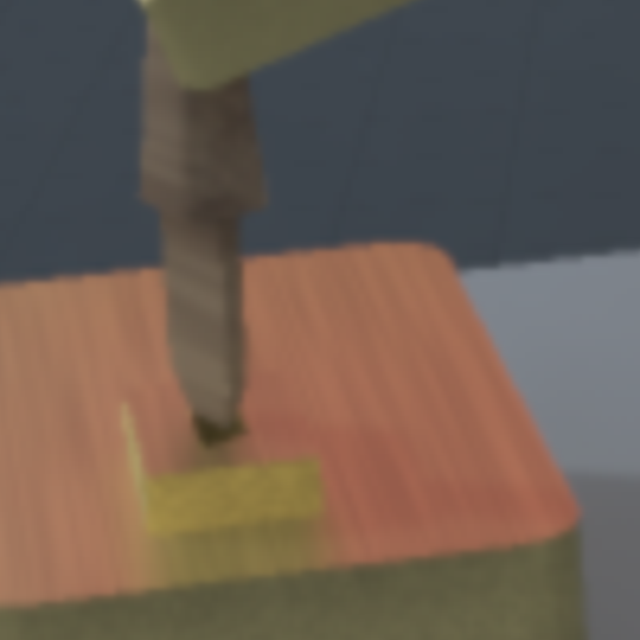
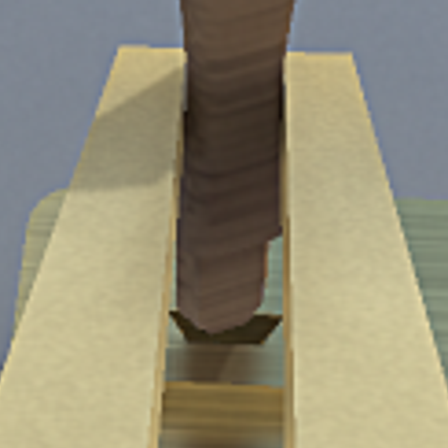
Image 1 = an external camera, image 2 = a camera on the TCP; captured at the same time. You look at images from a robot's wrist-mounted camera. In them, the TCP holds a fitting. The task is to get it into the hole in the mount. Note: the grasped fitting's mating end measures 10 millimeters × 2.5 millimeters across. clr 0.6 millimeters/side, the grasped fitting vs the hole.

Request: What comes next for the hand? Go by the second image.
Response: Turn the fitting 23° clockwise, as seen from its top. Then guide it straight in.

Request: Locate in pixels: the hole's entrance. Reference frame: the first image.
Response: (218, 421)

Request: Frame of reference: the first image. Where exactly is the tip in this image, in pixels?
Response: (215, 416)

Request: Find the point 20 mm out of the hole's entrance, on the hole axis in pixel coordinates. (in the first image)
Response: (199, 174)

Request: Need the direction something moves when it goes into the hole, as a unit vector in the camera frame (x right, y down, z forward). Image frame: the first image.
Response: [0.07, 0.99, 0.11]

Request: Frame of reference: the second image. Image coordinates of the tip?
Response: (225, 323)

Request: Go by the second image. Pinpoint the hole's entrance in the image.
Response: (225, 327)

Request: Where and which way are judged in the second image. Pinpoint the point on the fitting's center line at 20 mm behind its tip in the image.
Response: (229, 200)

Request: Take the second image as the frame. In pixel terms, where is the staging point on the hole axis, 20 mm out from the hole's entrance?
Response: (229, 201)

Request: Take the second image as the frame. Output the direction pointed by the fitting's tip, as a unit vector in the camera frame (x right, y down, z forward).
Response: [0.02, 0.69, 0.72]

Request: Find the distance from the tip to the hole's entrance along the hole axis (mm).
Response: 0.4

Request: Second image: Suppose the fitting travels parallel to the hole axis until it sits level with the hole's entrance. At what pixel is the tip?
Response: (225, 325)

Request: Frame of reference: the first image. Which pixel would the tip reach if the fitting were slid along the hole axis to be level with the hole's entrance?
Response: (215, 421)
